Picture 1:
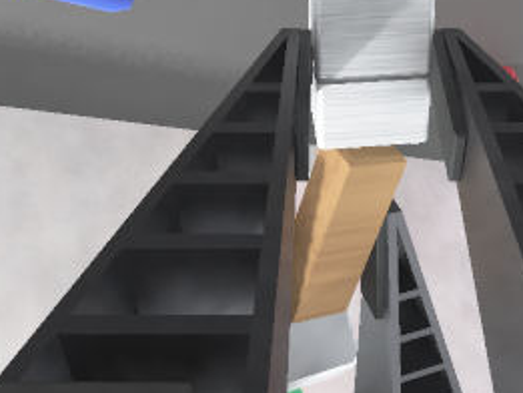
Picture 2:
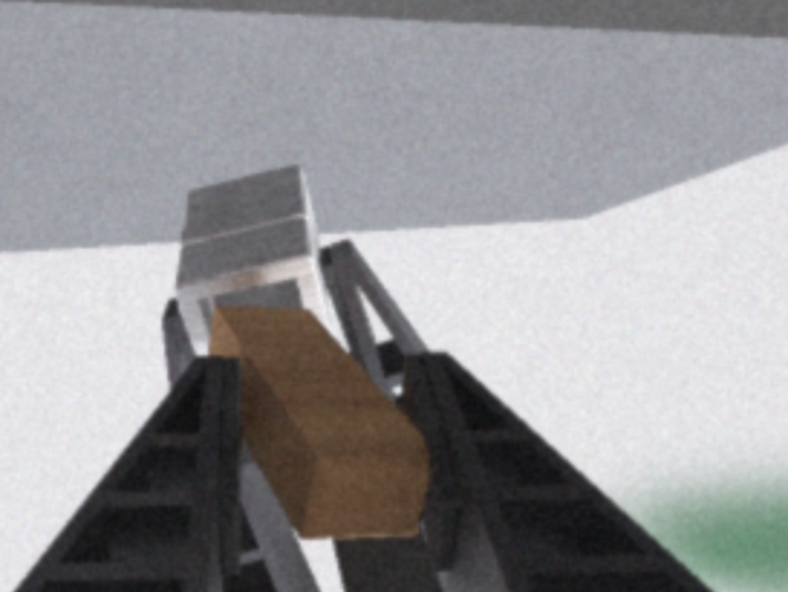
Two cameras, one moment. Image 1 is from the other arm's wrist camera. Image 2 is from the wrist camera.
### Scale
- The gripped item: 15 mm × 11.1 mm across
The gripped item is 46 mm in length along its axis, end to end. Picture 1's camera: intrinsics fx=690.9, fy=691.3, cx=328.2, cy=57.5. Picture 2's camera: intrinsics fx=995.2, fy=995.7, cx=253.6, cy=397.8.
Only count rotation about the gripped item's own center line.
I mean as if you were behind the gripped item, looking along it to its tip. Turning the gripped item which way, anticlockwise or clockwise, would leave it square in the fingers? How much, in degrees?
10 deg anticlockwise
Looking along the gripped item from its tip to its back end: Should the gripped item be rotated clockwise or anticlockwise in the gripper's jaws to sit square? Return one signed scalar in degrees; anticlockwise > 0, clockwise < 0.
-10
